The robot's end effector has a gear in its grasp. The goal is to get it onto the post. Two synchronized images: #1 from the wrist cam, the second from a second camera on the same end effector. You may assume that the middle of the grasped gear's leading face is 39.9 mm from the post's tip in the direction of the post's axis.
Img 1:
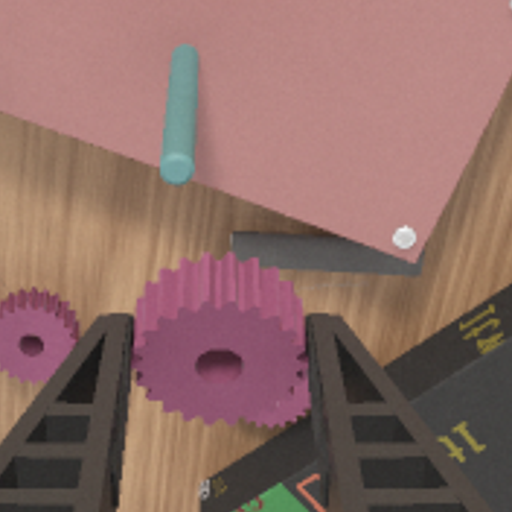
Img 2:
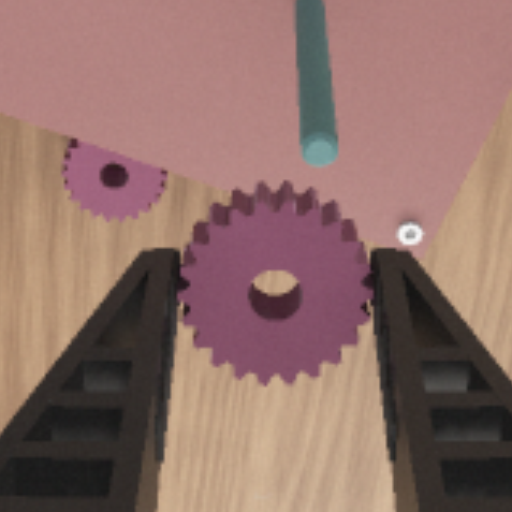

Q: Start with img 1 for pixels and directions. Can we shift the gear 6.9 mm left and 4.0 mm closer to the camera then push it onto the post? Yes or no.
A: No. Swing the gear's back end 14° closer to the camera, pivoting on its leading end. Then make that move, and slide it straight on.
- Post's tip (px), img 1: (176, 171)
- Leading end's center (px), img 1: (219, 317)
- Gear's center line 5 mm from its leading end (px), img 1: (219, 343)
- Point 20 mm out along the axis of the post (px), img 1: (172, 224)
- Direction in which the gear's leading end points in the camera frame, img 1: [0.00, -0.69, 0.72]
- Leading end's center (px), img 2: (275, 270)
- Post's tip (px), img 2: (319, 152)
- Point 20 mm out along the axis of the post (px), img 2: (324, 219)
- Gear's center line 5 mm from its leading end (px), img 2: (275, 283)
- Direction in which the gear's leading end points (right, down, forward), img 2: [0.00, -0.31, 0.95]
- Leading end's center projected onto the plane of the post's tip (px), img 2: (274, 126)
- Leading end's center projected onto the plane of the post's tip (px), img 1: (218, 195)

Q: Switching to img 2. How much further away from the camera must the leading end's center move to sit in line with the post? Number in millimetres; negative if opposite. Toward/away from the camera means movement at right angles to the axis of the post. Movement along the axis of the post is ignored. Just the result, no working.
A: 4.5

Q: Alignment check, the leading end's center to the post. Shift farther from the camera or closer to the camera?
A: Farther
